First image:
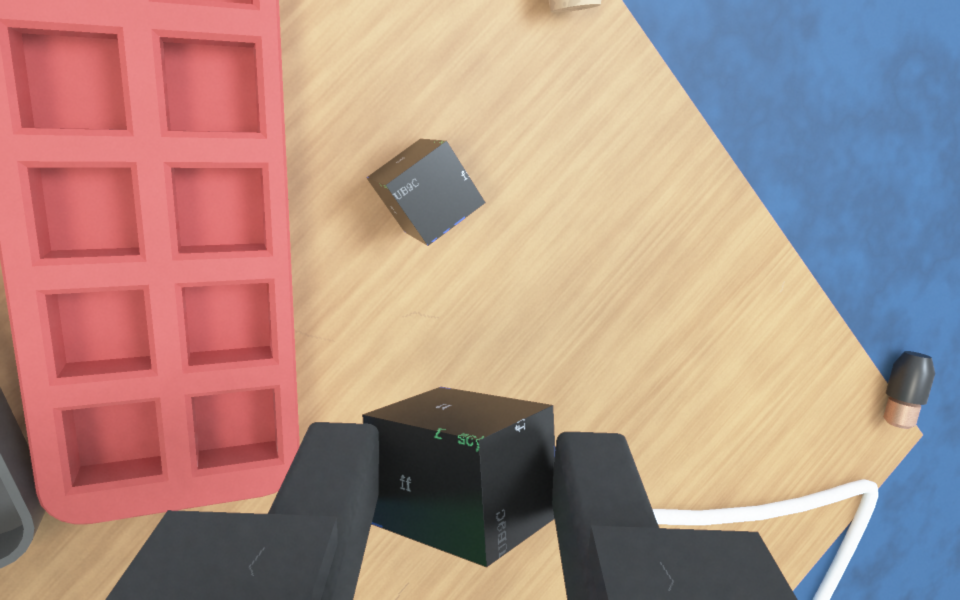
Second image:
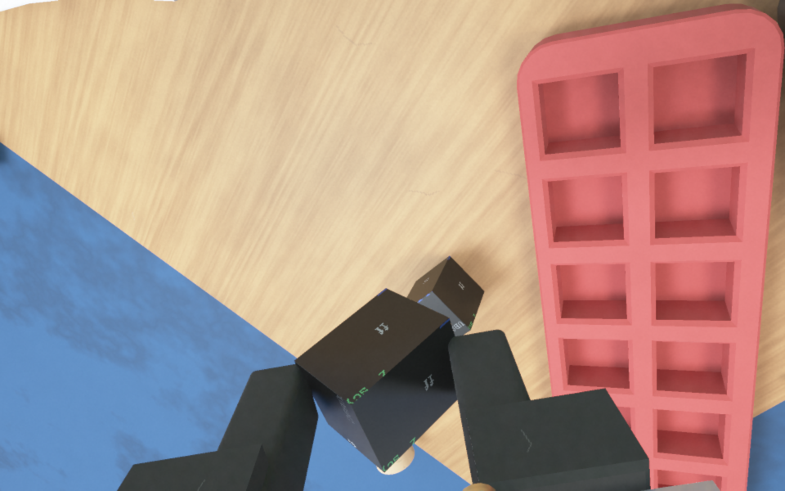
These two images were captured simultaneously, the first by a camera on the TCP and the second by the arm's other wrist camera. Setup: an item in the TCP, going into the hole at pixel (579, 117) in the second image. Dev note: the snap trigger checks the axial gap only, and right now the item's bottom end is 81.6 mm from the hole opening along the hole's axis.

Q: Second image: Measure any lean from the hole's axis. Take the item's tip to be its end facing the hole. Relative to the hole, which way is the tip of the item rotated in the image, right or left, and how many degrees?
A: Right, 24 degrees

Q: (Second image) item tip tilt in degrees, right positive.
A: 24

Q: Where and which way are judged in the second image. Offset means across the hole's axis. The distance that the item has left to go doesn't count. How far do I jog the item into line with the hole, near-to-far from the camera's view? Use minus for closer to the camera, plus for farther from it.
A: -38.6 mm

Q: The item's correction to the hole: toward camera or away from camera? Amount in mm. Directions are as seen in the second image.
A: Toward camera, 38.6 mm.

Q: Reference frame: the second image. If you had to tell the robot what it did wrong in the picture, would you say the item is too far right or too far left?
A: I'd say it's too far left.

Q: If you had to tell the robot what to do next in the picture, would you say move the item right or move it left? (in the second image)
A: I'd say move it right.

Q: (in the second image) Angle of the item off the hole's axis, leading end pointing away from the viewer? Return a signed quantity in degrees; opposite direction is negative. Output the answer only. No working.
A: -21

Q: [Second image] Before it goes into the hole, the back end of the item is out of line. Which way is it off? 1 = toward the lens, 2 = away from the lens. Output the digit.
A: 2

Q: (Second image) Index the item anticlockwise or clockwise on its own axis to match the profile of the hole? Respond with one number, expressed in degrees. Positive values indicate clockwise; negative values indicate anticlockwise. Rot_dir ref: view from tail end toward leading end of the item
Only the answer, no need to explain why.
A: 0

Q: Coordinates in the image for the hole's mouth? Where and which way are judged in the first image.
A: (236, 430)

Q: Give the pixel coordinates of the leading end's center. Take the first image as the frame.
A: (407, 452)

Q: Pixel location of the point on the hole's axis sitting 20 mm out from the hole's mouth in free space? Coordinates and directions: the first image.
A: (237, 460)

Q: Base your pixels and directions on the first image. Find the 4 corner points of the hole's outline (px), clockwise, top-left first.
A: (190, 399), (274, 390), (278, 460), (197, 472)

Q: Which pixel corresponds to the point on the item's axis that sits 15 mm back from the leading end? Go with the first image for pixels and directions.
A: (463, 466)

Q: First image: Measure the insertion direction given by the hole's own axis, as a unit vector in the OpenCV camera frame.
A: [-0.35, -0.24, 0.91]

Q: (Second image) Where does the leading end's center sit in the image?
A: (427, 336)

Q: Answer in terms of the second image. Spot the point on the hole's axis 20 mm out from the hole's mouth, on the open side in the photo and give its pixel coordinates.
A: (575, 135)

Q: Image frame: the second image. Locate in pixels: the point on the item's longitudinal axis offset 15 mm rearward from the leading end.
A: (383, 375)

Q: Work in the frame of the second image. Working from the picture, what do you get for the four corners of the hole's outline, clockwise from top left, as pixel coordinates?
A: (537, 85), (618, 73), (620, 148), (544, 156)

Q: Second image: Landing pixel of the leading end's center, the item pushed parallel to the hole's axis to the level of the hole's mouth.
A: (488, 202)

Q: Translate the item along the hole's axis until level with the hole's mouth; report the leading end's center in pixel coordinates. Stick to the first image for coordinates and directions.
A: (342, 336)

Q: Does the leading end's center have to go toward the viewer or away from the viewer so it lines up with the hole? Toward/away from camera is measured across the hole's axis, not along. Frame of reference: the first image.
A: Away
